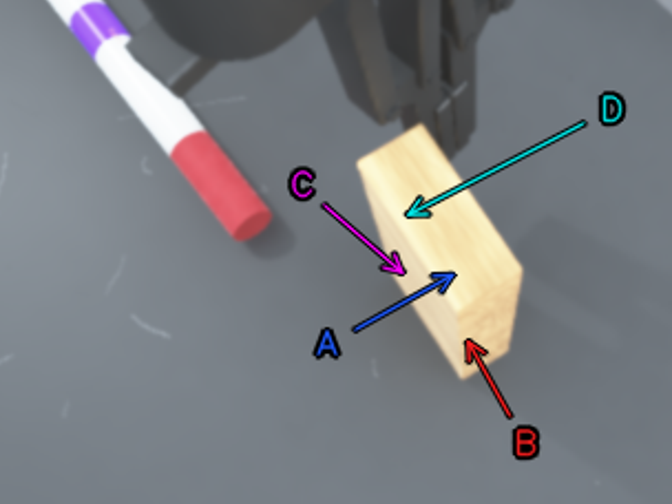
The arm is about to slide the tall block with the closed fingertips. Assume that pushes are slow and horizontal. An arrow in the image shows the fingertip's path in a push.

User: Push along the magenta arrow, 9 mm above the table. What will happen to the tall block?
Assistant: It slides along with almost no turn.
